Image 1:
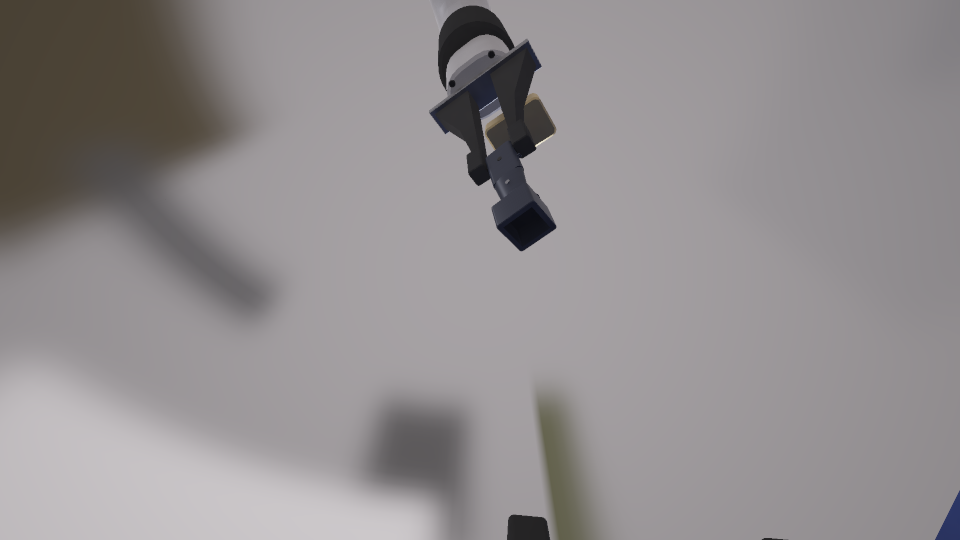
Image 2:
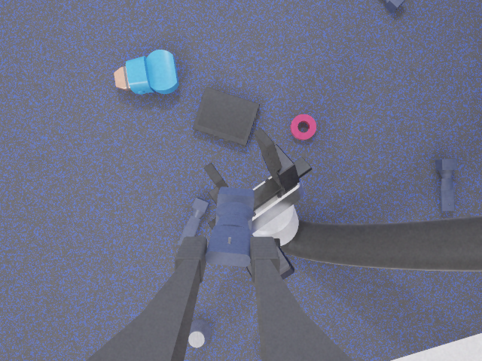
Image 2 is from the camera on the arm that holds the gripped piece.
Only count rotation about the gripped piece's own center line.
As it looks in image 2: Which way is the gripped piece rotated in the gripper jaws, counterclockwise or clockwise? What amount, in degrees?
clockwise, 4.9 deg
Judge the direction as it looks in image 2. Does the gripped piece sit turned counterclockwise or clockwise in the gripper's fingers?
clockwise
